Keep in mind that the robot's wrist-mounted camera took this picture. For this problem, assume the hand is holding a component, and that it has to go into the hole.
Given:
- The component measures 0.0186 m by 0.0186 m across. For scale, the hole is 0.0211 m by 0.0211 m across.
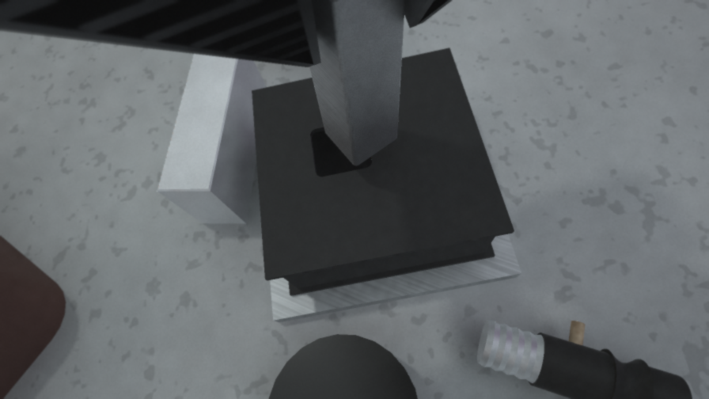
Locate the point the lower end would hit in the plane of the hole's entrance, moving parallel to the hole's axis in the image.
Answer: (363, 149)
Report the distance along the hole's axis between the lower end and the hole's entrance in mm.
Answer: 9.3 mm
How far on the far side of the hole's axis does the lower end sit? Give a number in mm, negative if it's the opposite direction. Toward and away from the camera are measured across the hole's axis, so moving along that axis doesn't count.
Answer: -3.2
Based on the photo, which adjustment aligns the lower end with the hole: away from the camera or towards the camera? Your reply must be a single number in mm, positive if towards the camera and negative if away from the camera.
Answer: -3.2
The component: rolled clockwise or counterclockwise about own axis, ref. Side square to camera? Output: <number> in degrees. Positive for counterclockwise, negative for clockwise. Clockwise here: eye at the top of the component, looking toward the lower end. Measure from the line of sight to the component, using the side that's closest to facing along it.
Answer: +33
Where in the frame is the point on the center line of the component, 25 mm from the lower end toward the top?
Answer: (356, 87)
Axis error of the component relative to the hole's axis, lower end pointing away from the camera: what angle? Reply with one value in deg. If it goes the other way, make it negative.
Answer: 0
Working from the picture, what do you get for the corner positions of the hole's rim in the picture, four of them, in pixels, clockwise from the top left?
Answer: (309, 130), (363, 118), (373, 166), (316, 178)
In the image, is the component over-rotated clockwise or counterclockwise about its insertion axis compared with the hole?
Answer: counterclockwise
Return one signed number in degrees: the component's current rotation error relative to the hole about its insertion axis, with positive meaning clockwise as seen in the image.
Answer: -27
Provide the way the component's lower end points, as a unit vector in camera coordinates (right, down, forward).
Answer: [0.07, 0.41, 0.91]
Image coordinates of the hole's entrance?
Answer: (340, 147)
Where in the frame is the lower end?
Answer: (361, 135)
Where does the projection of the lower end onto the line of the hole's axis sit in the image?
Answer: (336, 134)
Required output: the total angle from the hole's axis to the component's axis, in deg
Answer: 3 deg
